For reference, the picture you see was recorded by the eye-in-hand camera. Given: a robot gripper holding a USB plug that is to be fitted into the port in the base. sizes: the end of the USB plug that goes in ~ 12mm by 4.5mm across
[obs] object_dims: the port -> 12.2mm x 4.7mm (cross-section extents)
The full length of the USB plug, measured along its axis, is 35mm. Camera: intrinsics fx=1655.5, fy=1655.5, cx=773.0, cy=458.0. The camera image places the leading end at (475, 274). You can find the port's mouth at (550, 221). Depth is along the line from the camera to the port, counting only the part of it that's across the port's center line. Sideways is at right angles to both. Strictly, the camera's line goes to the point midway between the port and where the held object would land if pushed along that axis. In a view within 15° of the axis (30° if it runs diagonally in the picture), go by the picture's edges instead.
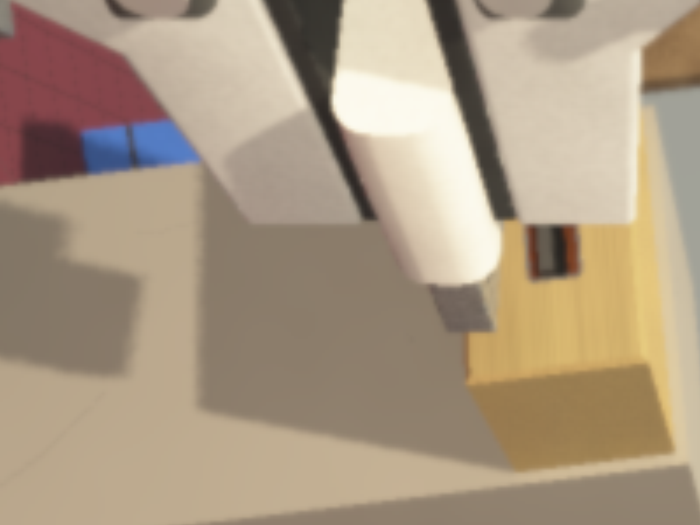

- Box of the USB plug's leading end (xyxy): [446, 217, 504, 334]
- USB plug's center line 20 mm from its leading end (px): (435, 157)
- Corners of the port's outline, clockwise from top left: (523, 170), (570, 164), (579, 274), (530, 280)
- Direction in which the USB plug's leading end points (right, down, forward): [0.00, 0.37, 0.93]
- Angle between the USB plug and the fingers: 0 degrees
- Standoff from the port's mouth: 8.0 mm
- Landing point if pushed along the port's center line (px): (494, 312)
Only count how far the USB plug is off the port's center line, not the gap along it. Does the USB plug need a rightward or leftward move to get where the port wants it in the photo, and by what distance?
Rightward, 8.4 mm
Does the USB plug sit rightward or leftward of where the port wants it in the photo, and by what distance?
Leftward, 8.4 mm
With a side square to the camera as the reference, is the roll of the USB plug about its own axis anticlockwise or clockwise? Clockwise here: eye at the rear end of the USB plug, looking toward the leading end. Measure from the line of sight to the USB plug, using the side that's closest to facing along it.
Clockwise
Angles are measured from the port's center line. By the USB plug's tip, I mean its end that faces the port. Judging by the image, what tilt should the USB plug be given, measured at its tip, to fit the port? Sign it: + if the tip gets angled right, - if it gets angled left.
3°
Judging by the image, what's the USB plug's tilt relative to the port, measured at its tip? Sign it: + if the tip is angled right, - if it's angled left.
-3°
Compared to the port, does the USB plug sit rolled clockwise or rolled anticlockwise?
Clockwise
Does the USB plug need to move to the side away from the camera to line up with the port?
Yes
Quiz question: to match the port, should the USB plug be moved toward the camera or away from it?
Away from it
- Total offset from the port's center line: 11.0 mm
